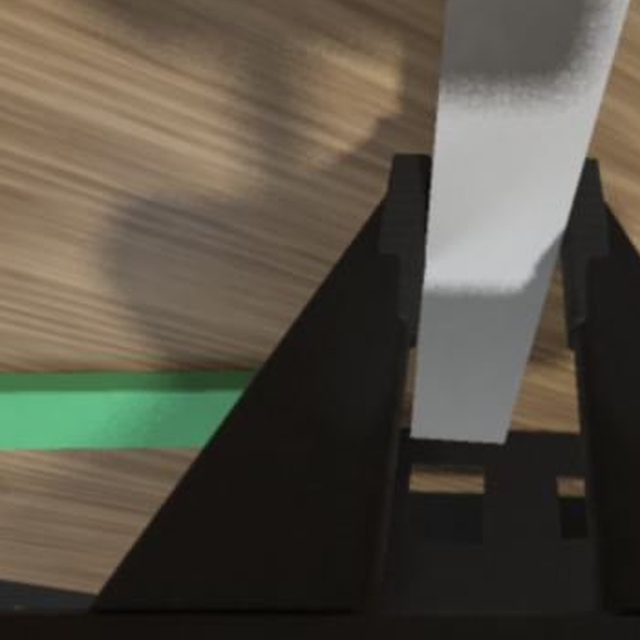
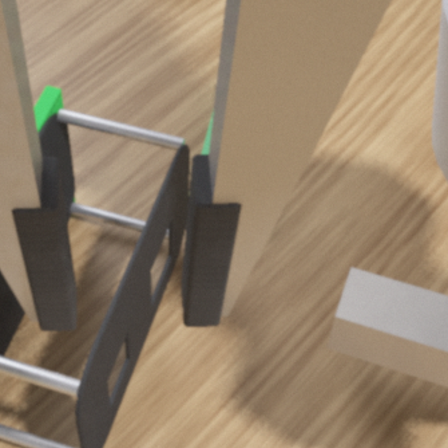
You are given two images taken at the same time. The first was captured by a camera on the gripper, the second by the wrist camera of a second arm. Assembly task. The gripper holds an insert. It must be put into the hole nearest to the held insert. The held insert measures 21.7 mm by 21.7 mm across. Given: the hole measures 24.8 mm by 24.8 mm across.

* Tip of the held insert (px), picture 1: [460, 398]
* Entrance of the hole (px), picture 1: [445, 501]
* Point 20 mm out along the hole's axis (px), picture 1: [447, 470]
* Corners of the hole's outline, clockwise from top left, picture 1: [412, 463], [484, 466], [482, 543], [402, 541]
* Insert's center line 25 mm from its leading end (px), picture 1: [471, 335]
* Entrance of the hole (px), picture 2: [162, 263]
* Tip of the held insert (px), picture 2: [338, 308]
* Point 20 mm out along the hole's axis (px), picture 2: [212, 277]
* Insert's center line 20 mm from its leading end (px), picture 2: [394, 325]
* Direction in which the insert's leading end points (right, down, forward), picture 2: [-0.93, -0.29, 0.25]
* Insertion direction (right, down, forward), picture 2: [-0.95, -0.26, 0.20]
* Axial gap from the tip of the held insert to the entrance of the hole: 67 mm
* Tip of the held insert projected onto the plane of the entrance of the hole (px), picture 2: [160, 259]
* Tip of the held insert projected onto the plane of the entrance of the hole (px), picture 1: [451, 520]

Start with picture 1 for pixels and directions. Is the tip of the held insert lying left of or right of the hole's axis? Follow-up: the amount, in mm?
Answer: 2 mm right

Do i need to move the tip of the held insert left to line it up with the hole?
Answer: Yes

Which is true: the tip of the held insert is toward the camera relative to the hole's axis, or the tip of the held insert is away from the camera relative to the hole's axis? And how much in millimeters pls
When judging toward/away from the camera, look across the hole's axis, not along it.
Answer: 6 mm toward

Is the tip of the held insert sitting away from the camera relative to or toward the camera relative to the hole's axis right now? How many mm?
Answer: 6 mm toward

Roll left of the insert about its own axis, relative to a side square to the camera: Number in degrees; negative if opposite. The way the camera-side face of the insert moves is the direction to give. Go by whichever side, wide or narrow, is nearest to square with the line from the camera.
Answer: -6

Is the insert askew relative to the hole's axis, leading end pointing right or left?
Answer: Left

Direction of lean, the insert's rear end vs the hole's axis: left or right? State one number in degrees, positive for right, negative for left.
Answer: +3

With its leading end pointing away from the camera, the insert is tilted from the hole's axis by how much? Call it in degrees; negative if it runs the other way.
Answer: +1

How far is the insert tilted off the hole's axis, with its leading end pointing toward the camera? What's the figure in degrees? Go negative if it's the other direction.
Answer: -1
